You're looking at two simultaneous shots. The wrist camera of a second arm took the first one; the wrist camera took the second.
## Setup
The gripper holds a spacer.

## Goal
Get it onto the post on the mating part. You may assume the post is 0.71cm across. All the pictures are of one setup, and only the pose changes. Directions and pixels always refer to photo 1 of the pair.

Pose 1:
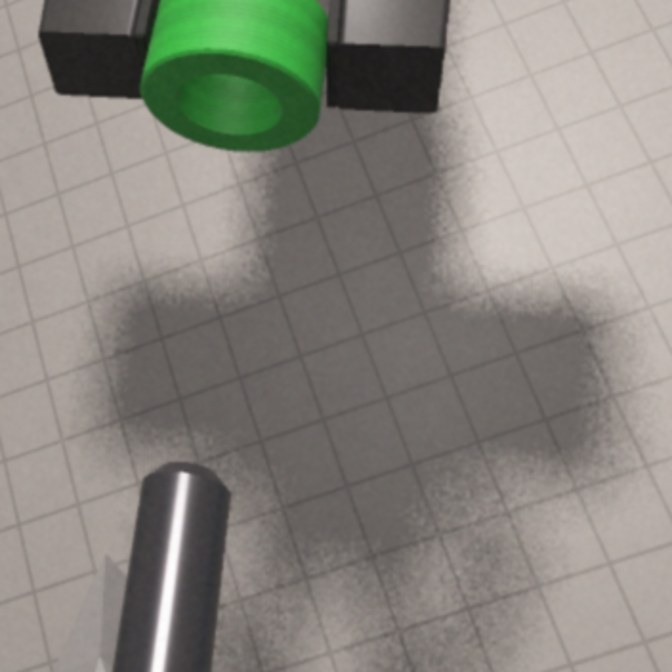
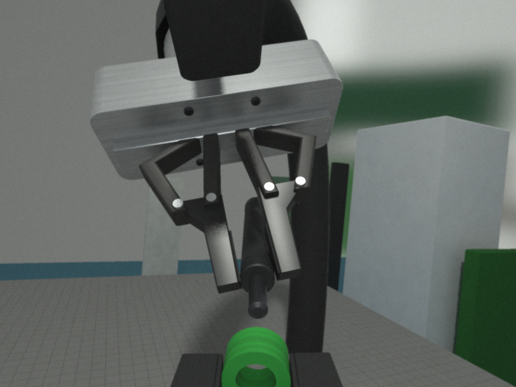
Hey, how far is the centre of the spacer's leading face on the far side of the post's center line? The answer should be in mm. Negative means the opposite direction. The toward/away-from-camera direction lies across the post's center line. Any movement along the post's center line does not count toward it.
-10

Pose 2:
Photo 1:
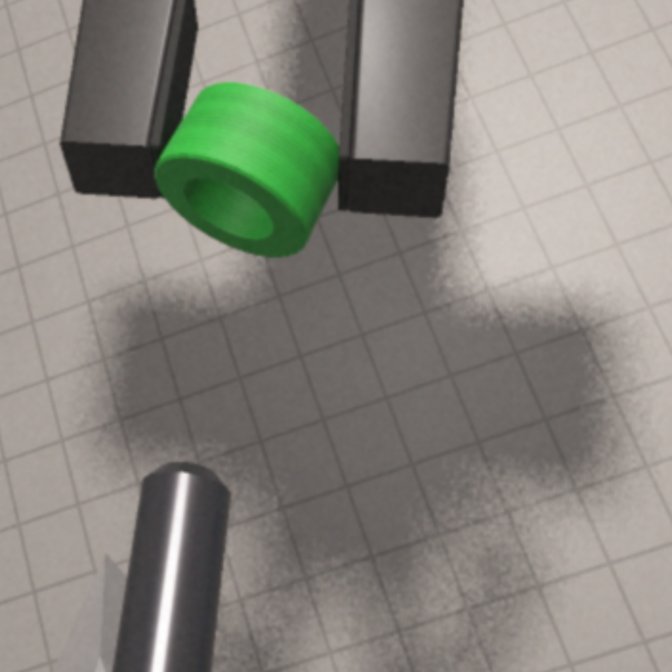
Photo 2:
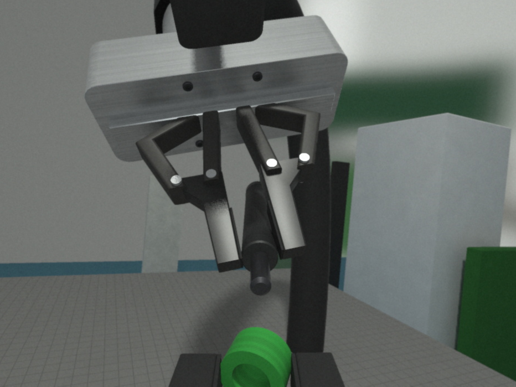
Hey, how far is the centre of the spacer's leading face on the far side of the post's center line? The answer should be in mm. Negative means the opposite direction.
+2

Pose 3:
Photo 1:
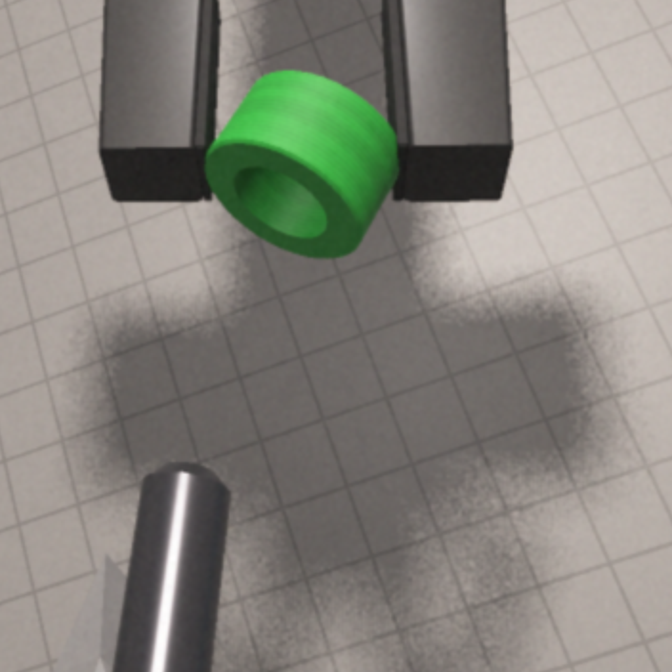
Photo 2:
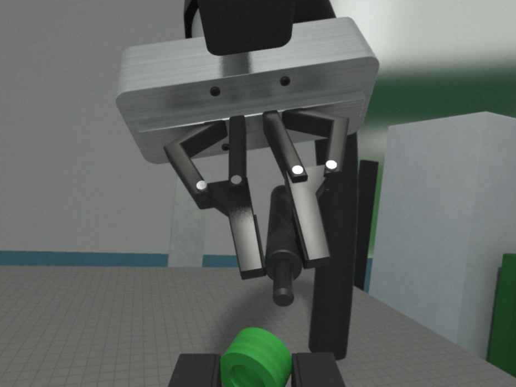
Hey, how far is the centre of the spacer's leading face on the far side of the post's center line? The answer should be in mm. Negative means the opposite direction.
-2
